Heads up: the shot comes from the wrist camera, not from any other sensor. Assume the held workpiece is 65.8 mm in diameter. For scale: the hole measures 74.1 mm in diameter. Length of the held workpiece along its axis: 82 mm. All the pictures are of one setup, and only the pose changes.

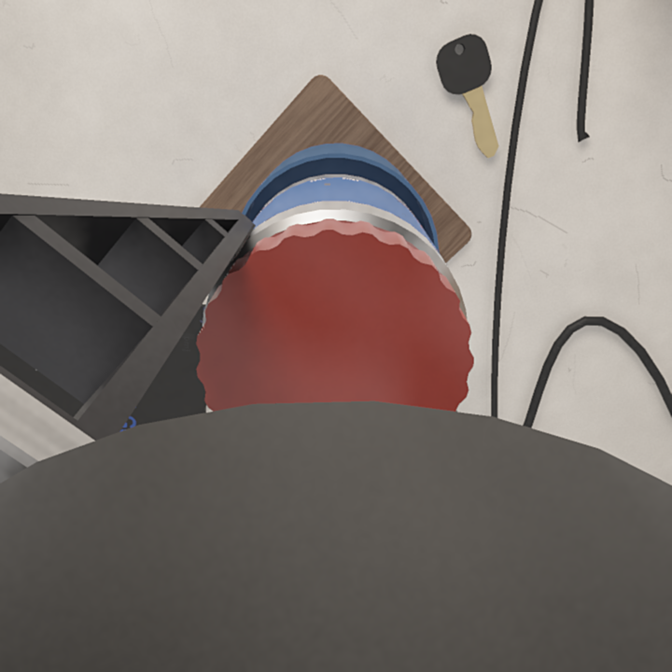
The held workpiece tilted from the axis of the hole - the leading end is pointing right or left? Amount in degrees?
0°
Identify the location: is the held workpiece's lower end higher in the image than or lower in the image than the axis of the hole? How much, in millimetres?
0.0 mm
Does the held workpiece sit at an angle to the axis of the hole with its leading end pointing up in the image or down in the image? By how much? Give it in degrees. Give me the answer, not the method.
0°
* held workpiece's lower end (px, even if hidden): [335, 268]
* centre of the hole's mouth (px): [335, 260]
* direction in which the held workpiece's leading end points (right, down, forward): [0.00, -0.38, 0.93]

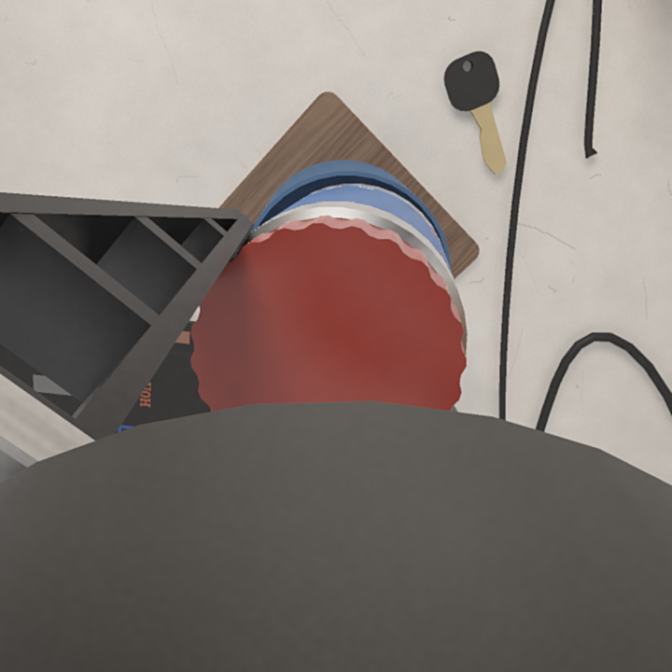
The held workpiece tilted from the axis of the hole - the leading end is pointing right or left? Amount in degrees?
7° right
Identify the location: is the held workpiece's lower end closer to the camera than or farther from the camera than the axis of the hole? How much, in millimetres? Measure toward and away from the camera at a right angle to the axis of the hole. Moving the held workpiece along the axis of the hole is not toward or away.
1.6 mm closer
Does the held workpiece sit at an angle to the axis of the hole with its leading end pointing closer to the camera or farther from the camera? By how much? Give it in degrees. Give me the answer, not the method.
3° farther
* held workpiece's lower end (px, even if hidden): [353, 277]
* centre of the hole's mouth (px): [346, 279]
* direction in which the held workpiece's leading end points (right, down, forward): [0.11, -0.33, 0.94]

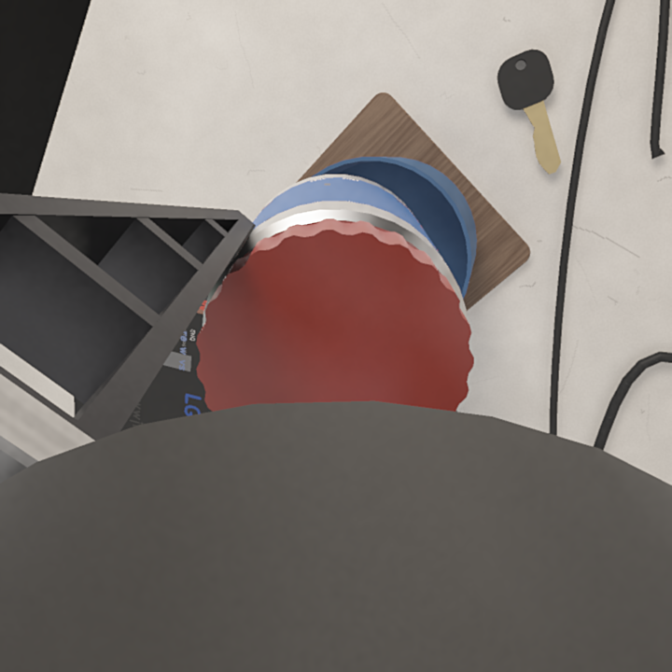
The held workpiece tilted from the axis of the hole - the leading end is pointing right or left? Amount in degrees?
15° left
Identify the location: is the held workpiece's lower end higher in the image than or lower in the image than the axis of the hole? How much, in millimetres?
0.2 mm higher
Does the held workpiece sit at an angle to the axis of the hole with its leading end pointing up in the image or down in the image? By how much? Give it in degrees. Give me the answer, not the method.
5° up
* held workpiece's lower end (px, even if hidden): [335, 268]
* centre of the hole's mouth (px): [368, 261]
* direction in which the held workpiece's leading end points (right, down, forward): [0.00, -0.38, 0.93]

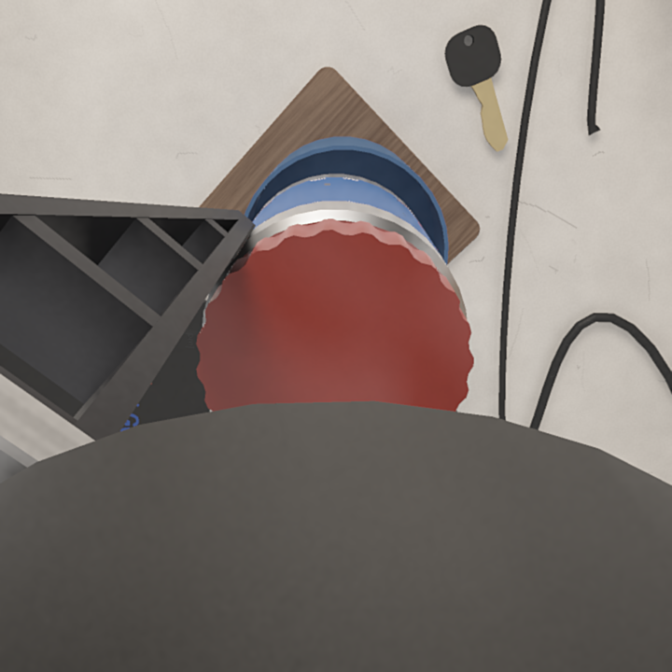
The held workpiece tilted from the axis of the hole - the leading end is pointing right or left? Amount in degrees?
0°
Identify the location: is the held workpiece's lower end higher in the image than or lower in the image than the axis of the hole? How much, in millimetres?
2.8 mm lower
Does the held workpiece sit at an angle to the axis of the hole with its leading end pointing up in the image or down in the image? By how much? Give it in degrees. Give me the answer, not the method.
0°
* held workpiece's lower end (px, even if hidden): [335, 268]
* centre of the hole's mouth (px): [343, 255]
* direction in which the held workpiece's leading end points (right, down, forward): [0.00, -0.38, 0.92]

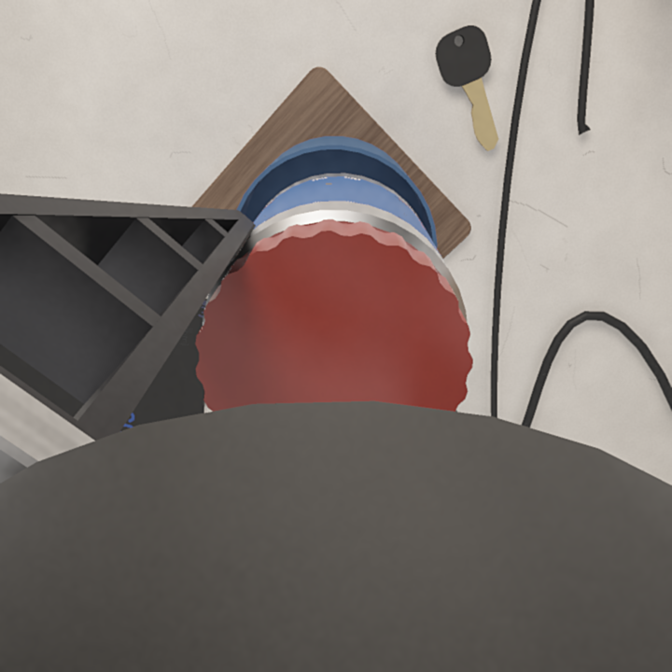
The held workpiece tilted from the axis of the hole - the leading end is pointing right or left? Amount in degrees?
0°
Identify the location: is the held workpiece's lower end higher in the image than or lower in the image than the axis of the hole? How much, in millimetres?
2.4 mm lower
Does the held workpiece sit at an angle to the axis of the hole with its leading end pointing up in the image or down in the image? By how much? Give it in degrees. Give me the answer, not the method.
0°
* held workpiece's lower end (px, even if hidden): [337, 267]
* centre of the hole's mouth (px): [333, 253]
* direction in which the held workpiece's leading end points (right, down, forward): [0.01, -0.39, 0.92]

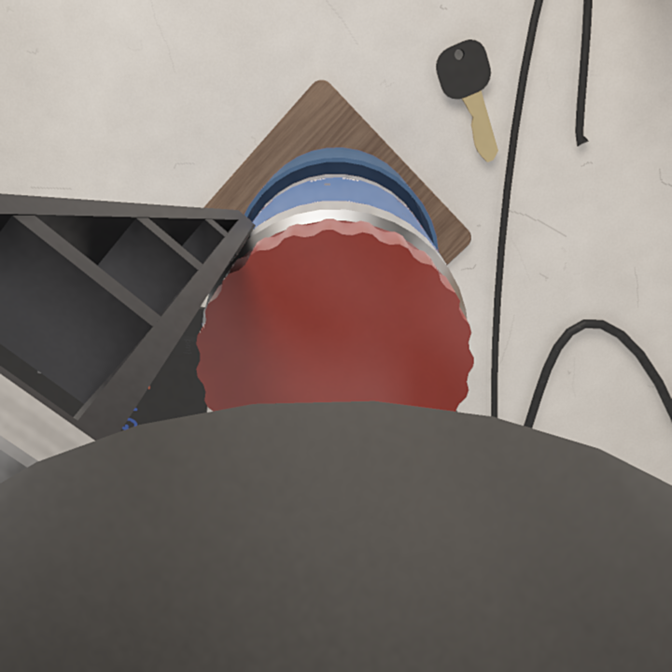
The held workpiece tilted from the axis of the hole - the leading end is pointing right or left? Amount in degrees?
0°
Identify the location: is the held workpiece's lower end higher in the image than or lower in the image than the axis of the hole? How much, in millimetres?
1.5 mm higher
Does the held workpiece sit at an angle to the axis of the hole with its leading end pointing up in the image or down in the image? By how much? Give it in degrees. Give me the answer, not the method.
0°
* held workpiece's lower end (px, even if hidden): [335, 268]
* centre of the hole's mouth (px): [336, 264]
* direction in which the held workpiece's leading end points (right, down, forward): [0.00, -0.38, 0.93]

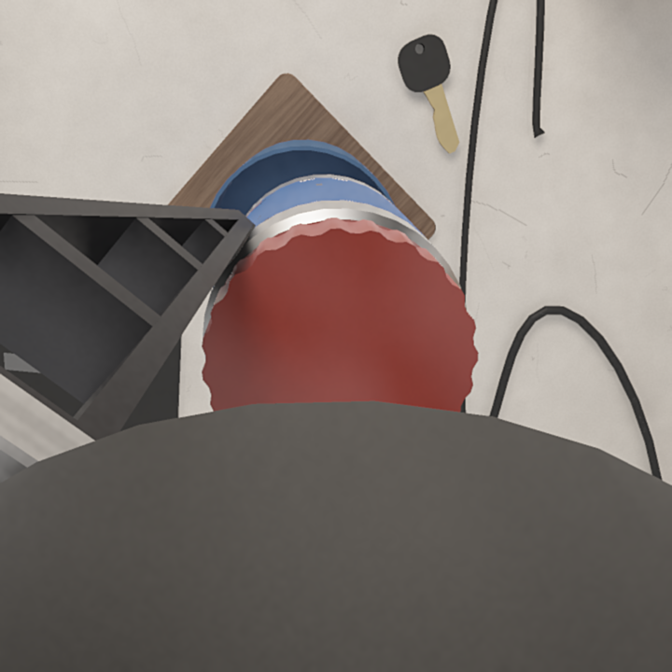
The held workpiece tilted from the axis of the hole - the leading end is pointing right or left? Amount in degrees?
1° left
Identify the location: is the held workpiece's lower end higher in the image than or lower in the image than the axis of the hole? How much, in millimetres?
2.3 mm lower
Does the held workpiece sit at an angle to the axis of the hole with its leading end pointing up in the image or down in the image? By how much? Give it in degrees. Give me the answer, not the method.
1° up
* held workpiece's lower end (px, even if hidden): [323, 269]
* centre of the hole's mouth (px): [304, 251]
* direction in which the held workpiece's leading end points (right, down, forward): [-0.07, -0.37, 0.92]
